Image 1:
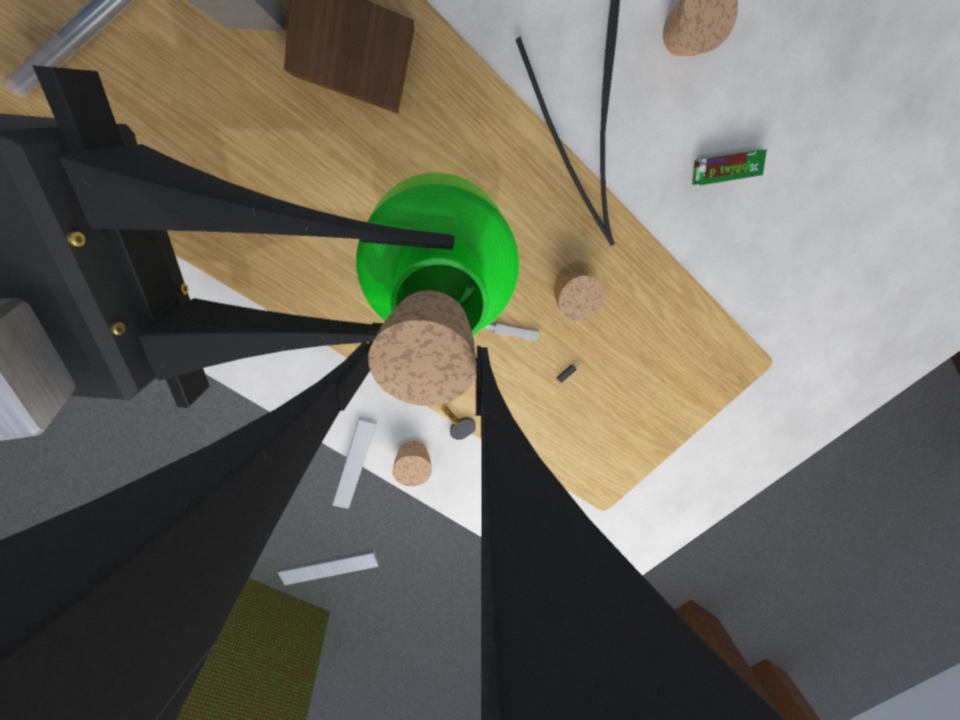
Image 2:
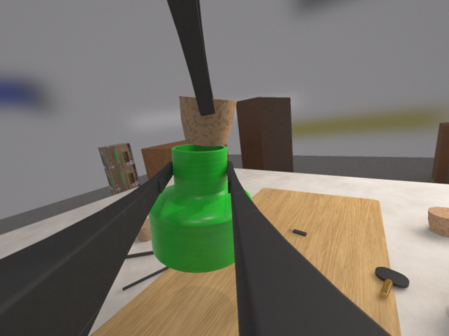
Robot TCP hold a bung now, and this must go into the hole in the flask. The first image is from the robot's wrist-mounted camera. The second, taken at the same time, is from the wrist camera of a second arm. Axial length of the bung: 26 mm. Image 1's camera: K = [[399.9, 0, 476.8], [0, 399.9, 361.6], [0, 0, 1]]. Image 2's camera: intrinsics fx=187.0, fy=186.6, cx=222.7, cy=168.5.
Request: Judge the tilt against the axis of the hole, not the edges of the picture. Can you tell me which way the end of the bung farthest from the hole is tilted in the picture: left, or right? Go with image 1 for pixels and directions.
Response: Left

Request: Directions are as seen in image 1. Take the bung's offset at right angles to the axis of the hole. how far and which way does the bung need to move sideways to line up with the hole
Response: 3.4 mm right

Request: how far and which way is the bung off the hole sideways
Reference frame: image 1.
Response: 3.4 mm left

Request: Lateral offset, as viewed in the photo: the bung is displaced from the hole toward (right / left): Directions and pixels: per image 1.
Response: Left

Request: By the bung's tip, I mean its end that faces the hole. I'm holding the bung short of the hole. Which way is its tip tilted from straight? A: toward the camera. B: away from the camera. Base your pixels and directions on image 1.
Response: A

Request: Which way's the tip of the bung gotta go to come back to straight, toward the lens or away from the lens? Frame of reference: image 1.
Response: Away

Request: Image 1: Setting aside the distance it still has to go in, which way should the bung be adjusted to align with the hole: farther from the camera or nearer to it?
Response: Nearer

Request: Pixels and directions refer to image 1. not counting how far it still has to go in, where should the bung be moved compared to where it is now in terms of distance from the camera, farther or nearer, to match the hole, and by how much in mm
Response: nearer, 4.8 mm

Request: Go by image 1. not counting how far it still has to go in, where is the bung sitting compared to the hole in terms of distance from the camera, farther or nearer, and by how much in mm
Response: farther, 4.8 mm
